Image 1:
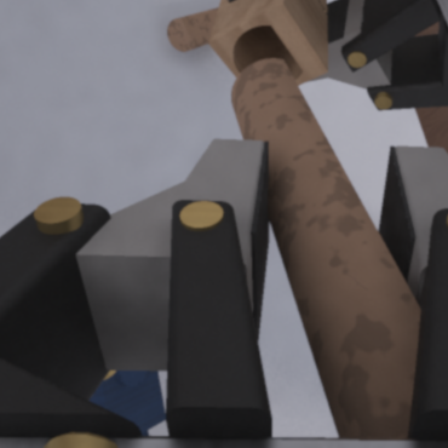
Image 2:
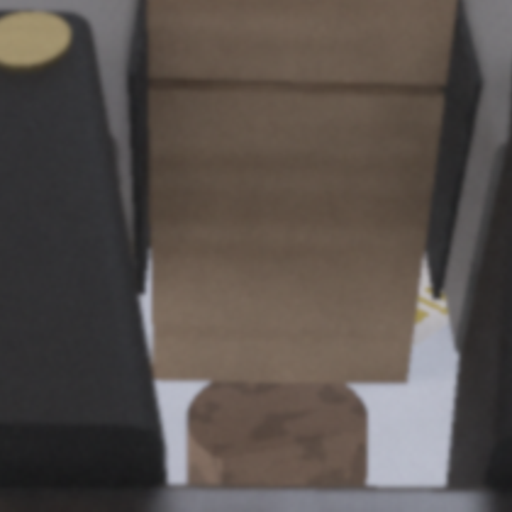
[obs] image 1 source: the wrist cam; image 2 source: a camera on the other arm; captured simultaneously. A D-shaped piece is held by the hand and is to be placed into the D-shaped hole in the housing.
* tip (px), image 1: (270, 94)
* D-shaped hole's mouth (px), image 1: (269, 58)
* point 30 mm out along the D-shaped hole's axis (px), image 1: (258, 150)
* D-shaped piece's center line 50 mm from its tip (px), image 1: (351, 274)
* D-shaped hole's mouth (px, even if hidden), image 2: (278, 289)
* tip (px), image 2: (277, 414)
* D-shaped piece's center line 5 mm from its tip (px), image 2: (277, 467)
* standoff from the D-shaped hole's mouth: 13 mm
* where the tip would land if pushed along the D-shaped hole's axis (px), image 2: (284, 298)
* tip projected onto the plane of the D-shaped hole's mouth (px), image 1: (274, 57)

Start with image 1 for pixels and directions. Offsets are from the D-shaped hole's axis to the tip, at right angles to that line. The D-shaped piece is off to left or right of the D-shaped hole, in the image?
Right

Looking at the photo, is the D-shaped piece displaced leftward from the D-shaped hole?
No

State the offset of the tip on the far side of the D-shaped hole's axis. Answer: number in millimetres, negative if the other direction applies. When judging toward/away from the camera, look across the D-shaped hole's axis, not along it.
0

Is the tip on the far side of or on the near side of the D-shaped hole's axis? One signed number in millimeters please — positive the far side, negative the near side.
0

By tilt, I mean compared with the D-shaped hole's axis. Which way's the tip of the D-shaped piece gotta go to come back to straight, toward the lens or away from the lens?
Toward

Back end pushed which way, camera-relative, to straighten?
Away from the camera.

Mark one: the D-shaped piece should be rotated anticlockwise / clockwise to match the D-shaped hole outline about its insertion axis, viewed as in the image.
anticlockwise

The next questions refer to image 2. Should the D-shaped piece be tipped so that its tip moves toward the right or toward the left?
Its tip should move toward the right.
